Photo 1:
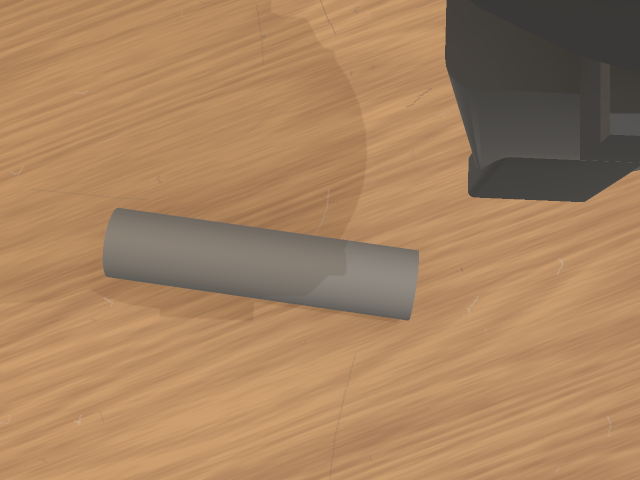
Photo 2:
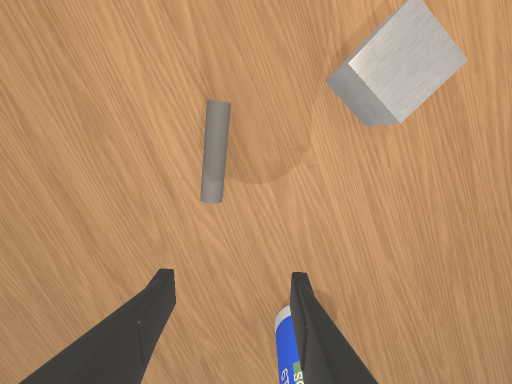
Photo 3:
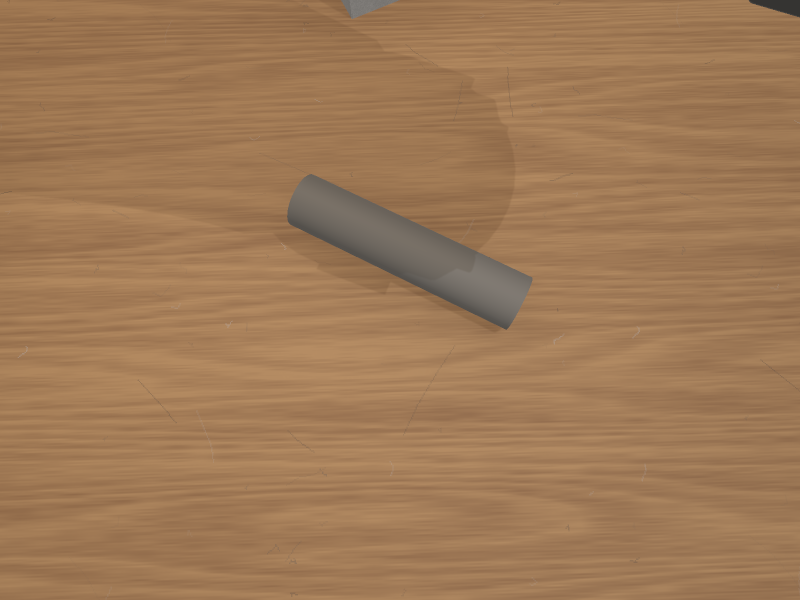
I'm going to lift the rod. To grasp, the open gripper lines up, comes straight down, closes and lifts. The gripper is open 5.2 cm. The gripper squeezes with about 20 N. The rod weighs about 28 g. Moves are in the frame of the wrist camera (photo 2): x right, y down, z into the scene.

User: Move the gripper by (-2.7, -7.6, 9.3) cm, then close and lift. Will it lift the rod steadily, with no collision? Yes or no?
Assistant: No

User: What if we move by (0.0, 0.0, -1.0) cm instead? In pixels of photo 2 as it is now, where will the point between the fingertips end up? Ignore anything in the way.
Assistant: (230, 297)

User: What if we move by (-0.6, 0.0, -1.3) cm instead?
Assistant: (213, 302)

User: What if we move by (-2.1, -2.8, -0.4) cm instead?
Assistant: (183, 226)
